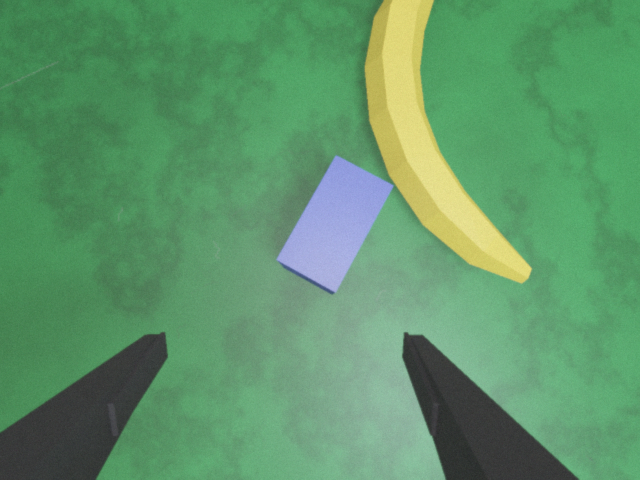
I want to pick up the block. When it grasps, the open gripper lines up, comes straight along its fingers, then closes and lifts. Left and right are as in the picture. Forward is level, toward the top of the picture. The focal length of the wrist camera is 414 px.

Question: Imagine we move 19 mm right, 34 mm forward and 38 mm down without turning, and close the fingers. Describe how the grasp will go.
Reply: The fingers miss it, and close on air.

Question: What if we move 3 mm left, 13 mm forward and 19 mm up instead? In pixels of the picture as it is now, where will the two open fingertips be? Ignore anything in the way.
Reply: [135, 301] and [404, 301]

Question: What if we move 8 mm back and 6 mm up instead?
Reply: [158, 373] and [407, 373]
